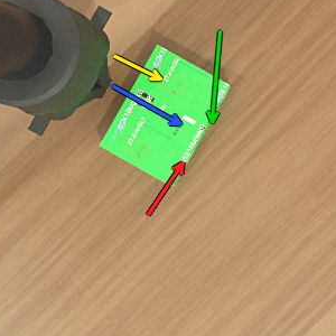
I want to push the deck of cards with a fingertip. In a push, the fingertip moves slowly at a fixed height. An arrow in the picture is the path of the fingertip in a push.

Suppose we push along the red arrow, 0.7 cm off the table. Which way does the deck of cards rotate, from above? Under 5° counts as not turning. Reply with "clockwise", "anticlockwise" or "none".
anticlockwise
